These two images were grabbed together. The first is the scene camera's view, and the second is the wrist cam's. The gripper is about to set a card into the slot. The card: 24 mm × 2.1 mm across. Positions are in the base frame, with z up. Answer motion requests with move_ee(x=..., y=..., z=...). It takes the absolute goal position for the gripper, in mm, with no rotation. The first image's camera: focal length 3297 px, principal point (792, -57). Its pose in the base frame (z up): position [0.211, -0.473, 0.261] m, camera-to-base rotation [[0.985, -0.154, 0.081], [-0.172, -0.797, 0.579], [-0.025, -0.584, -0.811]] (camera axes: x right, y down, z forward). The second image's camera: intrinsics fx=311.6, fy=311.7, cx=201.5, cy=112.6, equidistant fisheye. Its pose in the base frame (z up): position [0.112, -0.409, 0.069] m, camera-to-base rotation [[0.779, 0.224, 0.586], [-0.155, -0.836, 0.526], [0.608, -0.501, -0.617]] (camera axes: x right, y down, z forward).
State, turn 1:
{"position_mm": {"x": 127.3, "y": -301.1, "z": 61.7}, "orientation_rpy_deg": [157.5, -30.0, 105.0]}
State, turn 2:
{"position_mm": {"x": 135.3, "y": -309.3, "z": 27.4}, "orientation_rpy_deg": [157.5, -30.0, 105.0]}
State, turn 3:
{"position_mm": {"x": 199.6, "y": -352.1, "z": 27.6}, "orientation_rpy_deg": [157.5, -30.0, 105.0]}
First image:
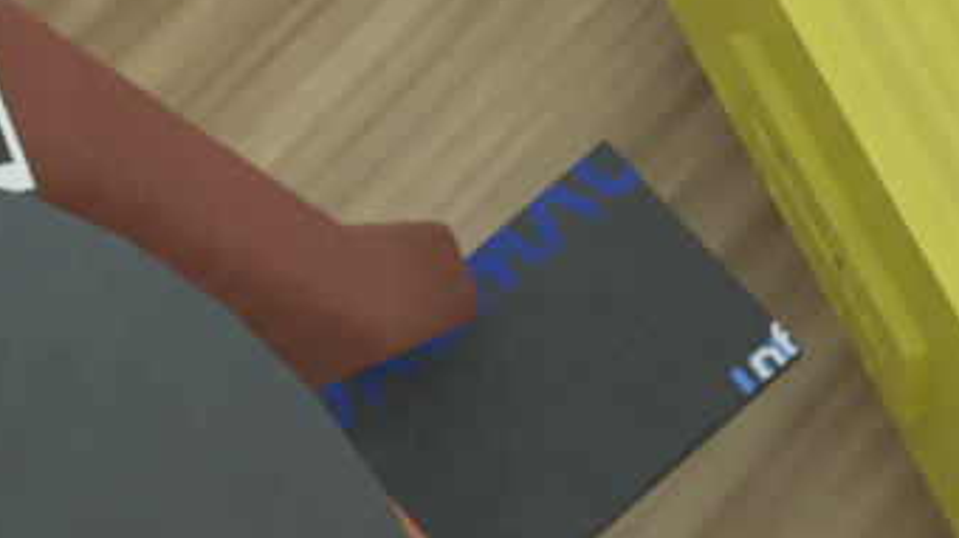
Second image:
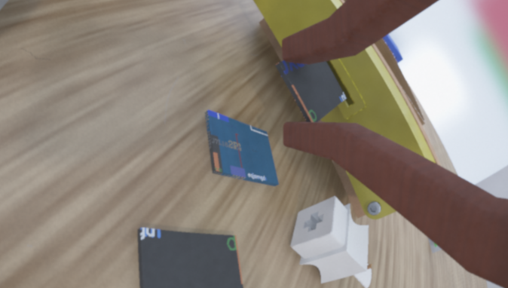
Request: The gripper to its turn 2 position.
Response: move_ee(x=135.3, y=-309.3, z=27.4)
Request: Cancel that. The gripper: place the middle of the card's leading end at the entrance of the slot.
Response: move_ee(x=208.7, y=-351.3, z=26.3)
